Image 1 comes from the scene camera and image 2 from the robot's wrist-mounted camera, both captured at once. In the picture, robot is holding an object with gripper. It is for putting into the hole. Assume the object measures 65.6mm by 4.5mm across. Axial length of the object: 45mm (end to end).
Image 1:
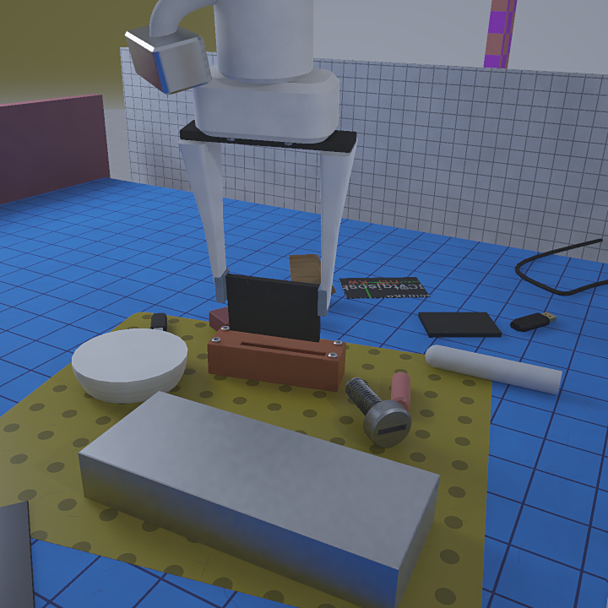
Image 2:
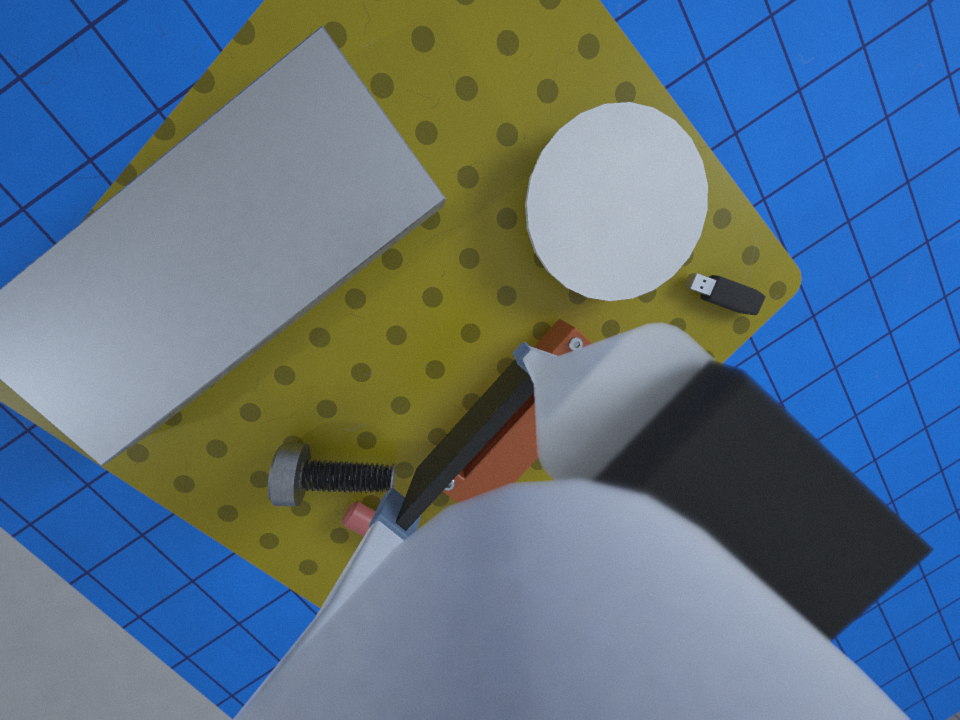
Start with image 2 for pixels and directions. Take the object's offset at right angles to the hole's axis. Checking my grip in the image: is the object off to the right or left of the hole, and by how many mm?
Left, 13.1 mm
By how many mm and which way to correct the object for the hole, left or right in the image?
13.1 mm right
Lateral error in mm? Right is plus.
-13.1 mm
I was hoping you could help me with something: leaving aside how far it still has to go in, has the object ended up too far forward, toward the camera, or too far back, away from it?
forward
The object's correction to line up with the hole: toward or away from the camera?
Away
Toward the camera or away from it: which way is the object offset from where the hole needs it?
Toward
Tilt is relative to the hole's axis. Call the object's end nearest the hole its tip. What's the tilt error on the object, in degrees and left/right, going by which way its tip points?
5° right
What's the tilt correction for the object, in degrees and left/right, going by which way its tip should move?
5° left
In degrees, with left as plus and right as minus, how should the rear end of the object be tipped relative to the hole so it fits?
-5°
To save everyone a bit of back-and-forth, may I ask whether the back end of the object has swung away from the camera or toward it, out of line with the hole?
Toward
